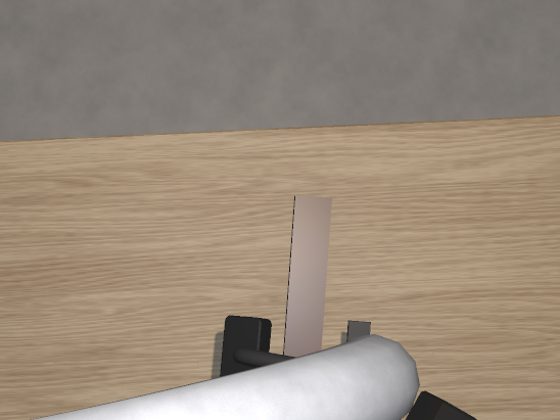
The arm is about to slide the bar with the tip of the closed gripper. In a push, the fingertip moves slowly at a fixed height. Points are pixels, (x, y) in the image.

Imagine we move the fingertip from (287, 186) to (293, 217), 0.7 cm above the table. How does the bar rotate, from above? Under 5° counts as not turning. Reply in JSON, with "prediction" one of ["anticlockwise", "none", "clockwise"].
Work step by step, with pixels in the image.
In the image, it goes mostly down.
The center of mass is at (306, 287).
The push's line passes through the center of mass.
Pushing down, through the center of mass, slides it with almost no turn.
Answer: {"prediction": "none"}
